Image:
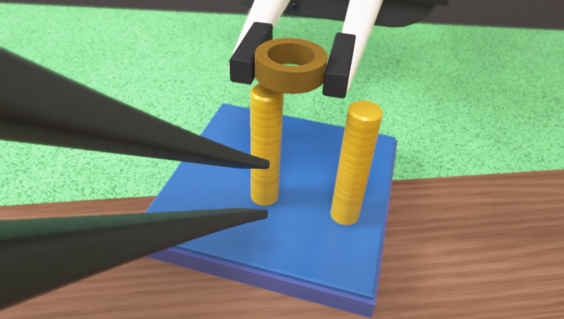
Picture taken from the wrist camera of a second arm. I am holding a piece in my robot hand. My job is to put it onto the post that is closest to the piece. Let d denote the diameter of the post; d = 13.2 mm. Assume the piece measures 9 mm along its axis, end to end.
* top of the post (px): (267, 90)
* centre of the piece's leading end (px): (290, 75)
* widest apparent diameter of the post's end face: 29 px
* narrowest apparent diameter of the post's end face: 15 px
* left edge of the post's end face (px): (252, 89)
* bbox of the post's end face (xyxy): [252, 82, 281, 98]
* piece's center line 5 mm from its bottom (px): (290, 63)
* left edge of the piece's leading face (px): (254, 73)
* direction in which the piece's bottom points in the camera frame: [-0.04, 0.76, 0.65]

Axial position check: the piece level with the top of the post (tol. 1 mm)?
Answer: no
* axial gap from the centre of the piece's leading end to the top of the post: 8.2 mm
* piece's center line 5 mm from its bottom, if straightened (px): (290, 63)
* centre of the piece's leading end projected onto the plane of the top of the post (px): (288, 93)

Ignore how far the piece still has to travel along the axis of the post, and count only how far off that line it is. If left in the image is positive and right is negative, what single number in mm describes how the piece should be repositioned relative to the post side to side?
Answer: +8.5 mm

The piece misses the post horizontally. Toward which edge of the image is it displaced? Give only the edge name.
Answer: right

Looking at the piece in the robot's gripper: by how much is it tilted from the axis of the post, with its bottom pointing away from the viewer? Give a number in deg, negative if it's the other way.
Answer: 0

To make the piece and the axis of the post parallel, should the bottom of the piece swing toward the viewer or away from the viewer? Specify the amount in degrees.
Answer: 0°

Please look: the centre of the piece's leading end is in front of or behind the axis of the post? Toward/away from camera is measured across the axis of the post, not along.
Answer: in front

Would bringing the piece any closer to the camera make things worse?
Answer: Yes
